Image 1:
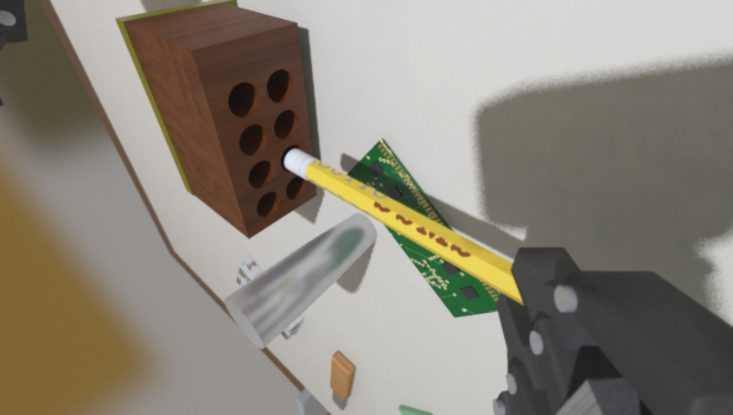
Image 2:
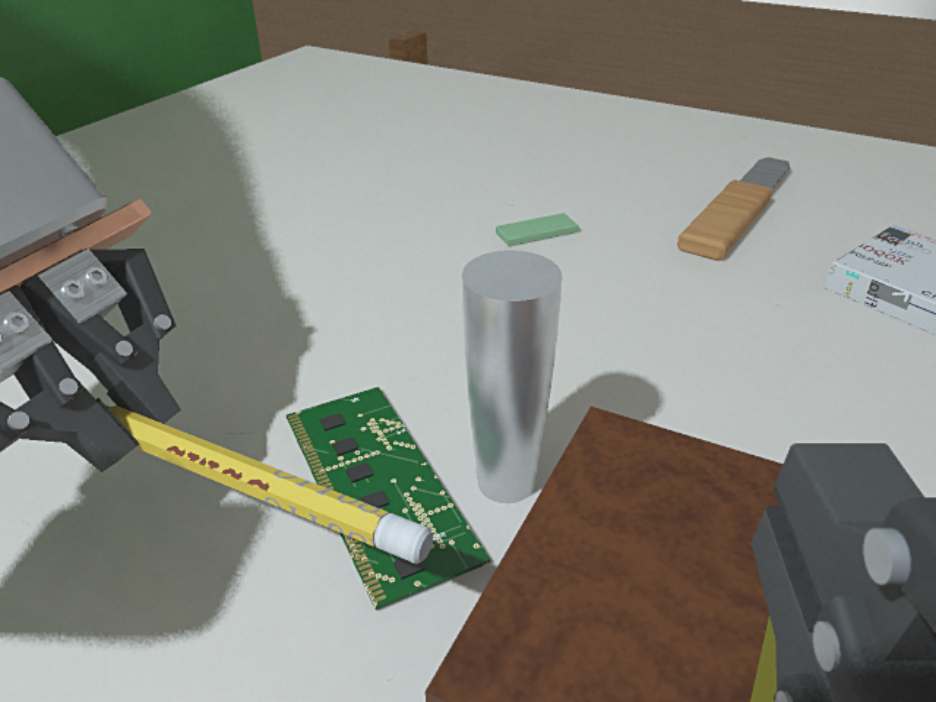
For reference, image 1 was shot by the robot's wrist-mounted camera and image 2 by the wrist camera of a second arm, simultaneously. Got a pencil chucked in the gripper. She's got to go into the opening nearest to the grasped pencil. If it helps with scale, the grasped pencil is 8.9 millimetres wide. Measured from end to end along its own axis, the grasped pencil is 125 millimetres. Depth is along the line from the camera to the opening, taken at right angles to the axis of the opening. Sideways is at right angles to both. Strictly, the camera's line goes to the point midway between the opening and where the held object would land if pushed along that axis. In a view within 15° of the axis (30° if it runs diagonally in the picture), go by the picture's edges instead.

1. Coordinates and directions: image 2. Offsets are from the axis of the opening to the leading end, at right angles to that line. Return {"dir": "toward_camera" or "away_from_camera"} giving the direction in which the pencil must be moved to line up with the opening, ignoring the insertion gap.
{"dir": "toward_camera"}
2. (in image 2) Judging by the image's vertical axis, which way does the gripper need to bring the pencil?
Up
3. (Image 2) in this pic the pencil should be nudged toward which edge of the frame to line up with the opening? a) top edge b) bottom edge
a
